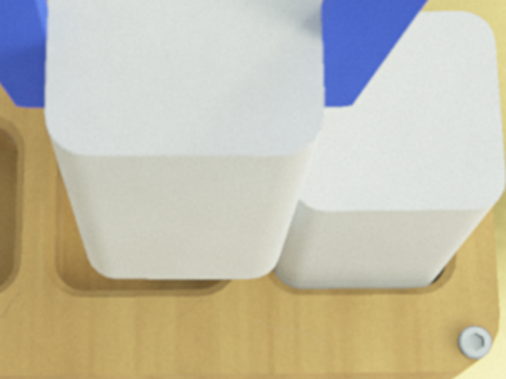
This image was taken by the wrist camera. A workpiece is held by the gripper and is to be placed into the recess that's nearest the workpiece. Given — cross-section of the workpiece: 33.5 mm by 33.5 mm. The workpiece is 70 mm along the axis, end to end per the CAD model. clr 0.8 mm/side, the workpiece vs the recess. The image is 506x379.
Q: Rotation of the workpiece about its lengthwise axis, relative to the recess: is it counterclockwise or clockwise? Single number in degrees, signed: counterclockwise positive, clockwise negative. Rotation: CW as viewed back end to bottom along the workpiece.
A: 0

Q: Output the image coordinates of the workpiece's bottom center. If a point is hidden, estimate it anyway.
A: (183, 185)

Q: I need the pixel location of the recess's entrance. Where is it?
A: (141, 203)

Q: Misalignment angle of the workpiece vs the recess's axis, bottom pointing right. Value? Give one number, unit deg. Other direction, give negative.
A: -1

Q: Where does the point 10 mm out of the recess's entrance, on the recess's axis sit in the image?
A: (139, 188)

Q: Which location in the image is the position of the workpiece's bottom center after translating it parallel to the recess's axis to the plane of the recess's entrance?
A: (186, 229)

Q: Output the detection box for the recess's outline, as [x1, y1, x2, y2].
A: [53, 120, 230, 289]

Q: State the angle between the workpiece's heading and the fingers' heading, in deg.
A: 0

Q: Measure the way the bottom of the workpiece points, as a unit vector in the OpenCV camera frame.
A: [0.00, 0.26, 0.96]

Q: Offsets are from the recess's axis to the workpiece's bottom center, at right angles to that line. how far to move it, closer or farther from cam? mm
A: farther, 6.6 mm

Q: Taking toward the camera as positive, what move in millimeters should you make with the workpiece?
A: -6.6 mm

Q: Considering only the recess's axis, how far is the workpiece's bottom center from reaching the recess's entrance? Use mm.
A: 30.5 mm
